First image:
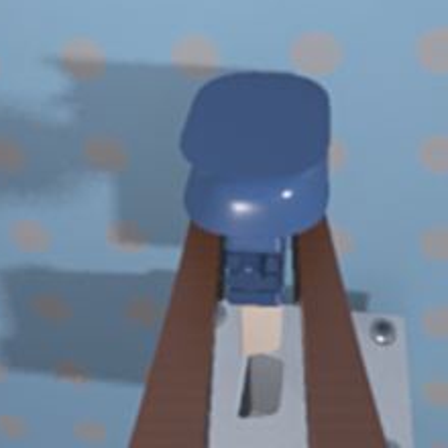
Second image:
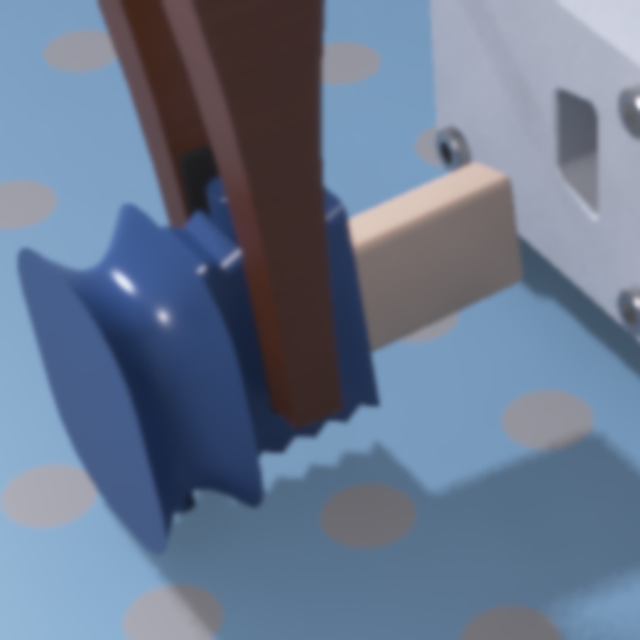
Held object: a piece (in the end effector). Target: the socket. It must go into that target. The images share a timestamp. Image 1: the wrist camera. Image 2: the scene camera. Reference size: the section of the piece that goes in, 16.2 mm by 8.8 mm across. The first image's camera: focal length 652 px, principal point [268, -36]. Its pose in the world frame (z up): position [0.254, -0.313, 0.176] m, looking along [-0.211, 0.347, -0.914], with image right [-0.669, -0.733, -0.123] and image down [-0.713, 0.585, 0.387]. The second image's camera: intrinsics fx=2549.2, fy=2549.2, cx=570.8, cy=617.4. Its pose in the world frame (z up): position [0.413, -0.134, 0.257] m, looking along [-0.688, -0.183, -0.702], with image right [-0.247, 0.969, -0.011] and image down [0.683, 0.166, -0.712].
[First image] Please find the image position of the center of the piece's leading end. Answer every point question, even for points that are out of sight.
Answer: [262, 327]

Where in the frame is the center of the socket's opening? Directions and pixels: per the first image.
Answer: [262, 382]

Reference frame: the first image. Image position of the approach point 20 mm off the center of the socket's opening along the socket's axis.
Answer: [260, 322]

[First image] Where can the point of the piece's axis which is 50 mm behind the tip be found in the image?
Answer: [259, 147]

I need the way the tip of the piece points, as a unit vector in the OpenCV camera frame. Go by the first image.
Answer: [0.01, 0.94, 0.34]

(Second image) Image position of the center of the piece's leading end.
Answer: [499, 215]

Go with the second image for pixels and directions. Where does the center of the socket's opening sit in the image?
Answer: [575, 147]

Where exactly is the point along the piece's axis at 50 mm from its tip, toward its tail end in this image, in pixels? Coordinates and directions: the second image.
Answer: [145, 379]

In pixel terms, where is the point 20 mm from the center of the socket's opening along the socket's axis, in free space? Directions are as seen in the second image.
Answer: [440, 201]

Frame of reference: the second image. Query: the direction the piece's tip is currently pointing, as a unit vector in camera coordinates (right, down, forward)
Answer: [0.82, -0.44, 0.36]

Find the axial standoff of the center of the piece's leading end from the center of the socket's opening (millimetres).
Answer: 12 mm

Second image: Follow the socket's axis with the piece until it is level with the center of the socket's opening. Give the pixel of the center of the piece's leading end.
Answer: [577, 183]

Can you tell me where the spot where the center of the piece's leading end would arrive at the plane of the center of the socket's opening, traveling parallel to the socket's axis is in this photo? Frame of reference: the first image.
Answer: [263, 361]

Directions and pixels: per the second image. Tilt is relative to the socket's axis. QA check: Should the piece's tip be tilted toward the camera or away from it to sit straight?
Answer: The tip should be tilted 2° away from the camera.

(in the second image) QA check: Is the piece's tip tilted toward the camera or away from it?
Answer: The tip is tilted 2° toward the camera.

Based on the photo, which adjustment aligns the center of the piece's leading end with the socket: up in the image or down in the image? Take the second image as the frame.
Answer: Up

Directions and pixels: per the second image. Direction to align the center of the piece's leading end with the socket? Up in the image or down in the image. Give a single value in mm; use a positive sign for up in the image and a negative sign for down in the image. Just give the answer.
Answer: +4

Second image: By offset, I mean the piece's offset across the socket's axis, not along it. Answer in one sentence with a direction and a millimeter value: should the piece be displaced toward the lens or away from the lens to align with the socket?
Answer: It should be displaced 3 mm toward the lens.
